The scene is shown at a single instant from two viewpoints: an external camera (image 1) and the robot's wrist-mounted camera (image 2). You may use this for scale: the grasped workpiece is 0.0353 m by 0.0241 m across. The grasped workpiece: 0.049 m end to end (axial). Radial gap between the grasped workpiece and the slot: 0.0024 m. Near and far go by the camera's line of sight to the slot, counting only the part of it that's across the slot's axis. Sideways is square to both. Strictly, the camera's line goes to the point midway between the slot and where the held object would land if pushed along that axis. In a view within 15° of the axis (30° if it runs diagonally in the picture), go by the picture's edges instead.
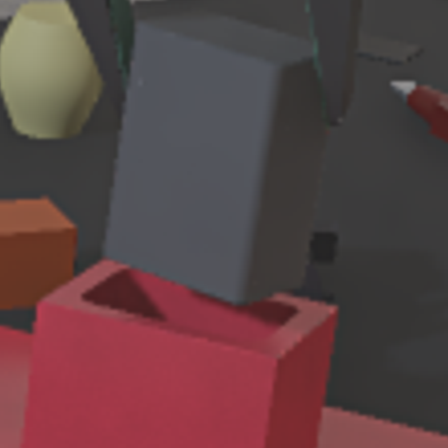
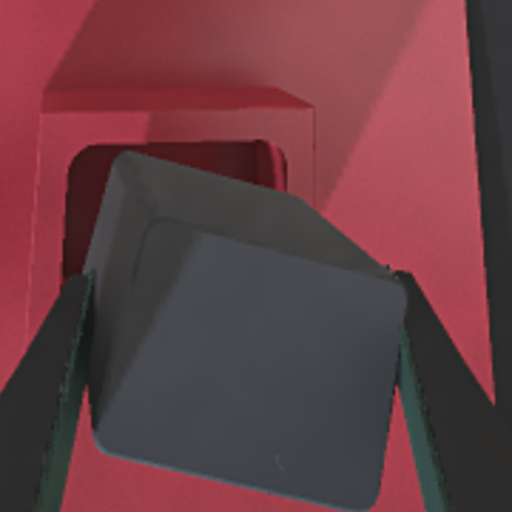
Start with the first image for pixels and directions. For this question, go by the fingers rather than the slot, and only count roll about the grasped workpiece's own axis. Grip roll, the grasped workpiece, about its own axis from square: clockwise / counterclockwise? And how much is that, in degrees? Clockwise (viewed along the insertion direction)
15 degrees clockwise

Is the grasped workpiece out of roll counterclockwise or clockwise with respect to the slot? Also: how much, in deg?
15 degrees clockwise

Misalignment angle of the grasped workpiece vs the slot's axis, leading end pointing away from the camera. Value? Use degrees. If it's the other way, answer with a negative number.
0

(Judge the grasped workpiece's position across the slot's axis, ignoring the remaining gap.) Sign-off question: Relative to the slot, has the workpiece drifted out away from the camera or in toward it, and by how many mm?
In toward the camera, 1.6 mm

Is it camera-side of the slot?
Yes.
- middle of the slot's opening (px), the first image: [190, 303]
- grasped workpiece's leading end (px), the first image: [202, 271]
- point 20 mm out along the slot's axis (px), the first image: [203, 210]
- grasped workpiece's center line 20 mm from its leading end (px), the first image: [217, 177]
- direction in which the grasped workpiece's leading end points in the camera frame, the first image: [-0.13, 0.93, 0.35]
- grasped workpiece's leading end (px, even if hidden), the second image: [195, 252]
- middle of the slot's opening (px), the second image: [178, 233]
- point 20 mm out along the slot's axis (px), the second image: [193, 267]
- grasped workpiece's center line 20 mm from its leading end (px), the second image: [216, 288]
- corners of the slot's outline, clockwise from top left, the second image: [68, 145], [287, 139], [289, 324], [57, 339]
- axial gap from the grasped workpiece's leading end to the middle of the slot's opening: 7.6 mm
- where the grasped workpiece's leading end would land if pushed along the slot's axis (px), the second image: [189, 240]
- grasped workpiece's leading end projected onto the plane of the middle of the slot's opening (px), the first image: [197, 307]
